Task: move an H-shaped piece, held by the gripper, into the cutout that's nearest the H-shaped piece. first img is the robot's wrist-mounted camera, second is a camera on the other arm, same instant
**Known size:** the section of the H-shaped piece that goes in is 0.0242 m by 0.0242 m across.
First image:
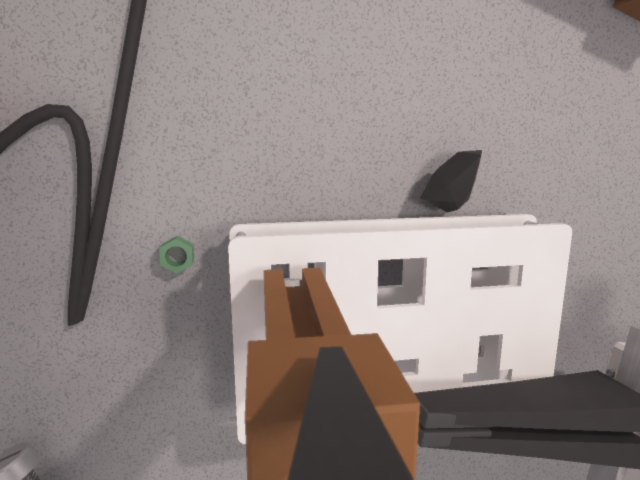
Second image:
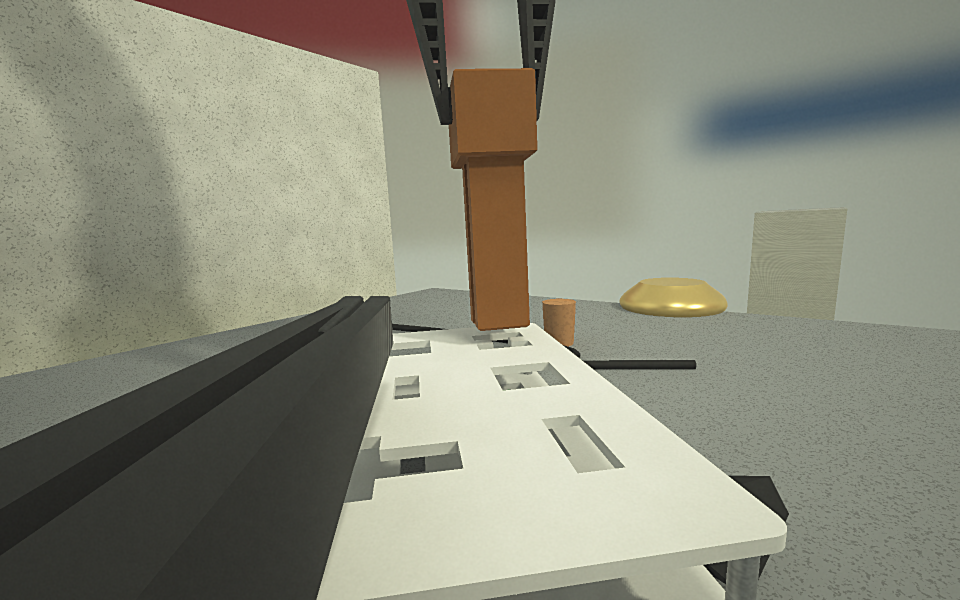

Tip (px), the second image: [499, 324]

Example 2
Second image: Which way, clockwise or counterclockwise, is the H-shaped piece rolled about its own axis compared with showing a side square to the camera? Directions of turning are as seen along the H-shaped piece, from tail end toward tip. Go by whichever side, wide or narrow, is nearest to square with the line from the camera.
Counterclockwise
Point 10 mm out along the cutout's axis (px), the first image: [302, 297]

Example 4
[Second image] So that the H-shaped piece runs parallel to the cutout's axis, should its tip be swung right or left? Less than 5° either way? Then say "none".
none
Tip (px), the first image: [292, 294]

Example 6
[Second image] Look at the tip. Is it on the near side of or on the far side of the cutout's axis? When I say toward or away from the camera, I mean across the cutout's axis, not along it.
Far side

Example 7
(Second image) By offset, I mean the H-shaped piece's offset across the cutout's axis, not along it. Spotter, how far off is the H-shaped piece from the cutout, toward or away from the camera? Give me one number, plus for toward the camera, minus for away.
-3.9 mm
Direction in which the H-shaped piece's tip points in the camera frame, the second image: [0.06, 0.99, 0.15]
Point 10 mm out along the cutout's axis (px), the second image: [499, 320]
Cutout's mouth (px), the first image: [299, 289]
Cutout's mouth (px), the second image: [500, 340]

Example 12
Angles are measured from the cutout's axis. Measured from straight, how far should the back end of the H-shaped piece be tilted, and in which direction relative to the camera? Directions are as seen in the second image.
2.3°, toward the camera

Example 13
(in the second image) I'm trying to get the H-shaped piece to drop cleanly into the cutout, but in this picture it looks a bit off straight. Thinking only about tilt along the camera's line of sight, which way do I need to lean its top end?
Toward the camera
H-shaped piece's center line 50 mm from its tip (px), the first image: [303, 347]
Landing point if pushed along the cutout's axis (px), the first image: [290, 289]
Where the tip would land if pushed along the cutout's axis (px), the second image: [499, 338]
